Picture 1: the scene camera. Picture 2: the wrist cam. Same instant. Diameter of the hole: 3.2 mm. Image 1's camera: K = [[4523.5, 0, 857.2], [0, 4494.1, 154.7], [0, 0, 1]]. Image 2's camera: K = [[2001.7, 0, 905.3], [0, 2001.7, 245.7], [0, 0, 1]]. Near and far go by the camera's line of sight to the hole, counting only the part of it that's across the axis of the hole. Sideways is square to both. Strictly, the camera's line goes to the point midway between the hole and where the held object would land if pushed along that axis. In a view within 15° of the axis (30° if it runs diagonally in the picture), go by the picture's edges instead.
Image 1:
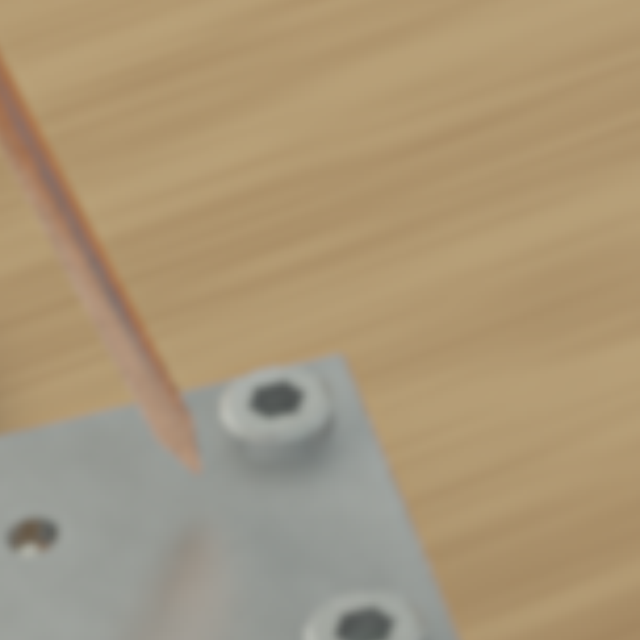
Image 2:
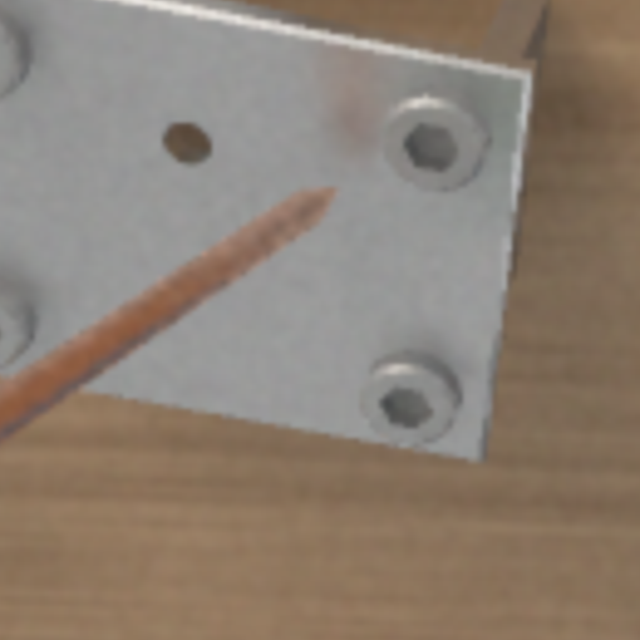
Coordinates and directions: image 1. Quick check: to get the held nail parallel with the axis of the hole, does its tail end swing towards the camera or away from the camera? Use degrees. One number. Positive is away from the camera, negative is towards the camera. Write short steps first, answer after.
If it were straight, the held nail would be seen about 47° from end-on
It's seen about 52° from end-on
Its tail end leans 52 - 47 = 5° away from the camera, so its leading end points towards the camera
Answer: -5

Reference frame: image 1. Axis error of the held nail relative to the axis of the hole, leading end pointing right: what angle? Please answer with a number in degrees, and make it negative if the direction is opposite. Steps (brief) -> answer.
Leading end at (198, 472)
20 mm back along its center line: (68, 229)
If it were straight, that would be at (159, 219)
The difference has a component of 90.9 px left
At about 17.67 px/mm, that's 90.9 / 17.67 = 5.1 mm
Its tail end leans asin(5.1 / 20) = 15° that way, so its leading end points right
Answer: 15

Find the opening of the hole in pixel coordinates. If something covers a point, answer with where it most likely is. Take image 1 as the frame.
(32, 535)

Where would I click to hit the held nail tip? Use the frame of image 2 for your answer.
(336, 188)

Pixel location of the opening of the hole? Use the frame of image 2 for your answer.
(187, 143)

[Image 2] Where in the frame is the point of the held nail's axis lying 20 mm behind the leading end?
(158, 308)

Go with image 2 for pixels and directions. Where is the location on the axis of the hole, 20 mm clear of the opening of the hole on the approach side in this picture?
(71, 304)

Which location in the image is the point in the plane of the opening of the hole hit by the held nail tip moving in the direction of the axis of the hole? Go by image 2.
(343, 174)

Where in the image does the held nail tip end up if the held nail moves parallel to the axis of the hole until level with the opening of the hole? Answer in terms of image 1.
(201, 495)
